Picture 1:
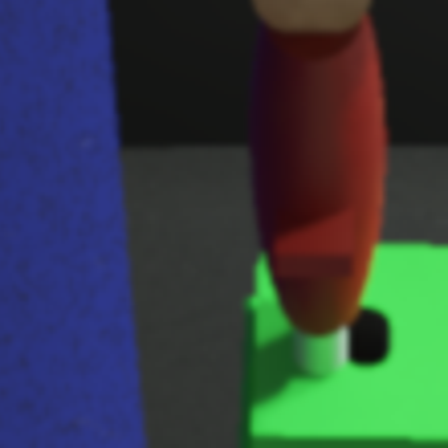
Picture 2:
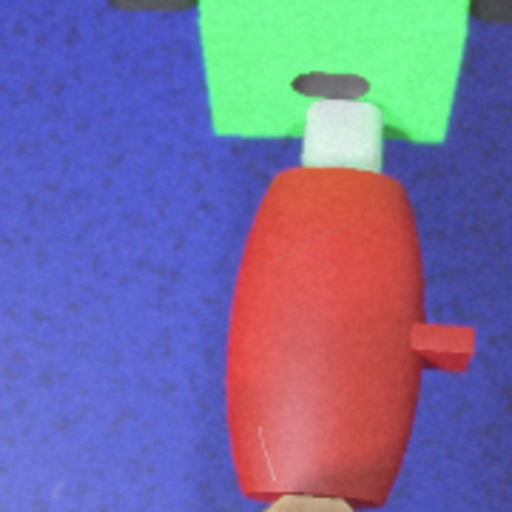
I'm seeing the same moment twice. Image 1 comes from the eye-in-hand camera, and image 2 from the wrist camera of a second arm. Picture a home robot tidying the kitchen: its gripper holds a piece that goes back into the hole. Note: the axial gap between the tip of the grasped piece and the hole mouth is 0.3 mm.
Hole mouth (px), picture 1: (365,336)
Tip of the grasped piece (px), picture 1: (321,346)
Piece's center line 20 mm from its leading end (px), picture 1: (317,158)
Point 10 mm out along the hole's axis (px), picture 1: (370,252)
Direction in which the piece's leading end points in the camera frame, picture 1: [0.01, 0.63, 0.78]
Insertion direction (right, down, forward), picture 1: [-0.02, 0.59, 0.81]
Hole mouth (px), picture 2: (331,85)
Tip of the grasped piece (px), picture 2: (346,111)
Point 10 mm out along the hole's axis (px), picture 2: (327,194)
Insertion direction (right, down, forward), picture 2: [0.03, -0.95, 0.32]
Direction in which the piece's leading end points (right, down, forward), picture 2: [0.08, -0.95, 0.30]
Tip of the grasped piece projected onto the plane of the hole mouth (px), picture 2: (346,108)
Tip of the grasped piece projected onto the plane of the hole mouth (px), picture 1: (321,348)

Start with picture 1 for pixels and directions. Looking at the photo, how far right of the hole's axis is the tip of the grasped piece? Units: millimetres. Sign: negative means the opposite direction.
-4

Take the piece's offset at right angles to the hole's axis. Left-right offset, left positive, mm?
4 mm

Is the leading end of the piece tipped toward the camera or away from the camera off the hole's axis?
Toward

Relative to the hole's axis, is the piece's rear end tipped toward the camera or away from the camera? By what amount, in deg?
3° away

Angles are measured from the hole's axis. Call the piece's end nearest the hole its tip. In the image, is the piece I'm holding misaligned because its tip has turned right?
Yes

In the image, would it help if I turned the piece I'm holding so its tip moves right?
No

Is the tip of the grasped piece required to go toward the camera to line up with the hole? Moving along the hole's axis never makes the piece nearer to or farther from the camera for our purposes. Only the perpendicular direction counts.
No

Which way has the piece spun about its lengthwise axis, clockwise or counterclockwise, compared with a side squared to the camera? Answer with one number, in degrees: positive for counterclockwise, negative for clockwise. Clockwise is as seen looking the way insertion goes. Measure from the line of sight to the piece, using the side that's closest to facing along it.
-2

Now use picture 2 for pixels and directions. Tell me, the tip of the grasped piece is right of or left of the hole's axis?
Right
